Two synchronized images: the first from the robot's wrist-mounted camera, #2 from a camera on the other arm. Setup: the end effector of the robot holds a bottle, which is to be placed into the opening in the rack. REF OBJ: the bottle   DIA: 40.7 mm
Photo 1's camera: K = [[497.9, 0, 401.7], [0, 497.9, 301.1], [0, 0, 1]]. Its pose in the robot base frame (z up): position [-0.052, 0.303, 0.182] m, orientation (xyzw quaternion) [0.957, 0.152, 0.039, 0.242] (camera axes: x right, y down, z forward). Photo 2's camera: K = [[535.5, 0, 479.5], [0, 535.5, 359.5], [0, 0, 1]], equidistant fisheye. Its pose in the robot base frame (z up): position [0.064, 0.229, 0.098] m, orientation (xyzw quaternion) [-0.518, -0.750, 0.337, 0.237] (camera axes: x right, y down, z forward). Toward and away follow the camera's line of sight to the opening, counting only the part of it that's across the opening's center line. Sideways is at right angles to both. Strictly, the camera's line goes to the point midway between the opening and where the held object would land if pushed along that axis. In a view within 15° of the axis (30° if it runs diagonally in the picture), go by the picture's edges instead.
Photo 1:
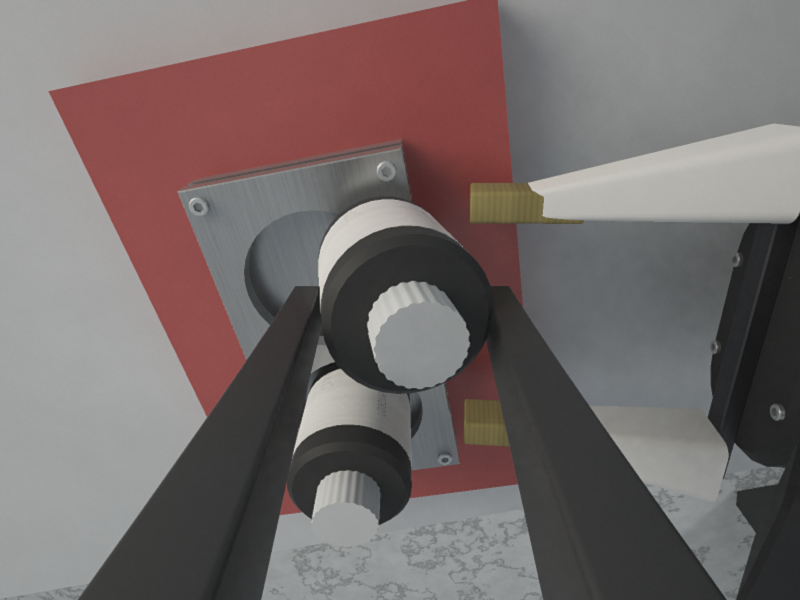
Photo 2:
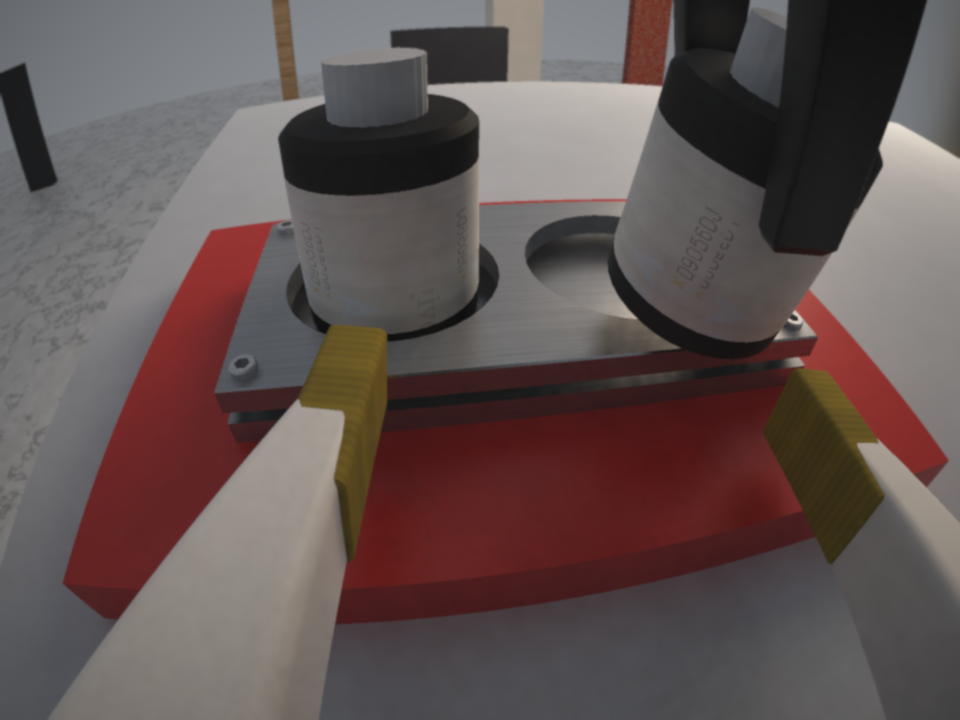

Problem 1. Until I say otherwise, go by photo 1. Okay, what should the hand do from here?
Swing the bottle's tail end 8 degrees left and 8 degrees away from the camera, pivoting on its leading end. Move the bottle 18.6 mm left and 15.9 mm away from the camera. Then guide it straight in.
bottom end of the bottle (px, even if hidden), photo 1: x=383, y=259
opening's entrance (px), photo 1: x=319, y=282
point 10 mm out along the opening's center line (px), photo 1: x=315, y=296
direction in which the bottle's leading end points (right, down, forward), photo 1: [-0.17, -0.38, 0.91]
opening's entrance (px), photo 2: x=624, y=259
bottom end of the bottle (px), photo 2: x=693, y=291
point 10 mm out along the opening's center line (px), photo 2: x=630, y=224
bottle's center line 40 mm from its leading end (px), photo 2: x=768, y=132
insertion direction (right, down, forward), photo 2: [-0.01, 0.75, 0.66]
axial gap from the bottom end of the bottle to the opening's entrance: 5.8 mm
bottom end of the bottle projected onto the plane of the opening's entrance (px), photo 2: x=687, y=313
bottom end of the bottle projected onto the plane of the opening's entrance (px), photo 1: x=383, y=252
